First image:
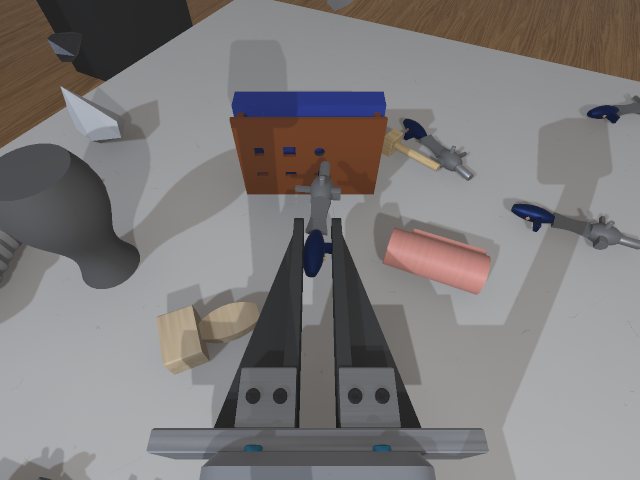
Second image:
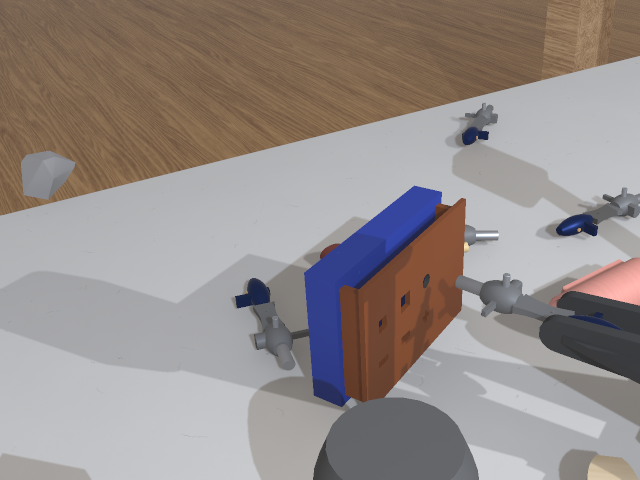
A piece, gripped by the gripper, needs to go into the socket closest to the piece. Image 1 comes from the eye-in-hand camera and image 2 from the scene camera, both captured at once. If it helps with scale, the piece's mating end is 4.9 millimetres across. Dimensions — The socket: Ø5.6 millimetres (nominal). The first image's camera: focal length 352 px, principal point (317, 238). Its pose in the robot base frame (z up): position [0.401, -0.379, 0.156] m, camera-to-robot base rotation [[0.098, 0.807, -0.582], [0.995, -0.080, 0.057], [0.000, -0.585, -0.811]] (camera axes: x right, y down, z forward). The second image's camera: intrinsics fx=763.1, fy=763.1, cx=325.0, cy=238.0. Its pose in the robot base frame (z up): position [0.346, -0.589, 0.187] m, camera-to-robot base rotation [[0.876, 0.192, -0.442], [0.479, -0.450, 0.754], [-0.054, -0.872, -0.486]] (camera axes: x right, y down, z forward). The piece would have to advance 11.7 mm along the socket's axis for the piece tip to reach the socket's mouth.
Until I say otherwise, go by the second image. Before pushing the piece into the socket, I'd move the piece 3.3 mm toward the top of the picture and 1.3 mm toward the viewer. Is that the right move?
Not yet. That move goes the wrong way. Tilt the piece's rear end 4 degrees toward the top of the picture and 5 degrees away from the viewer, pivoting on its tip. Move the piece 3.3 mm toward the bottom of the picture and 1.3 mm toward the viewer. Then guide it straight in.
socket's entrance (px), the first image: (319, 152)
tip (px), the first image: (325, 164)
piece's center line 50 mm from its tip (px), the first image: (314, 247)
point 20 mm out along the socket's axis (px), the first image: (319, 179)
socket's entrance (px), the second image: (426, 281)
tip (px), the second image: (458, 281)
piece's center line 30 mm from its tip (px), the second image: (534, 308)
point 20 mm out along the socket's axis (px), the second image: (476, 295)
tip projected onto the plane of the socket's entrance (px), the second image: (430, 272)
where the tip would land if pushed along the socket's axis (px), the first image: (325, 149)
